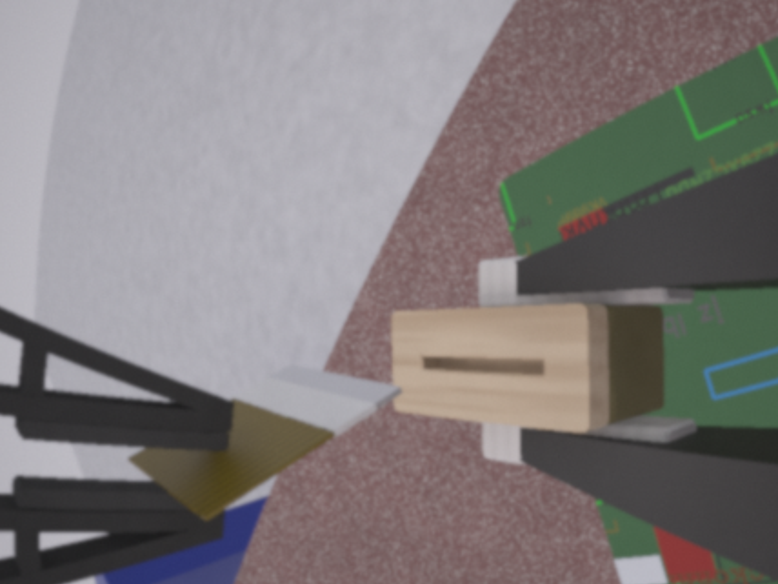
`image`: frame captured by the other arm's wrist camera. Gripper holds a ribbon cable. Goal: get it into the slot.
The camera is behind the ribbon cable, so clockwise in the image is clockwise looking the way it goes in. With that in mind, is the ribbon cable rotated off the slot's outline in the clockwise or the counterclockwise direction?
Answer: It's rotated off in the clockwise direction.

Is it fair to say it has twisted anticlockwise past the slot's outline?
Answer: No

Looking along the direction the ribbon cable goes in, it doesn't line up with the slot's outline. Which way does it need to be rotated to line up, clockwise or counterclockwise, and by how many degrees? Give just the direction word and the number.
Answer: counterclockwise 5

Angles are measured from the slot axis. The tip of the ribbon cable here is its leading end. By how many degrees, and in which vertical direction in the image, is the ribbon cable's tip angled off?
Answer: 22° up

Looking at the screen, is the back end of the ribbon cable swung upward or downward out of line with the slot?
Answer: downward

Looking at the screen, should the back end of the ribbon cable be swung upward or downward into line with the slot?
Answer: upward

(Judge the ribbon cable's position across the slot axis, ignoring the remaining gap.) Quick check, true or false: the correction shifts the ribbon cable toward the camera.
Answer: True

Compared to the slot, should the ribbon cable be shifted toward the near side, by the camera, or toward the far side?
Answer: Toward the near side, 2.1 mm.
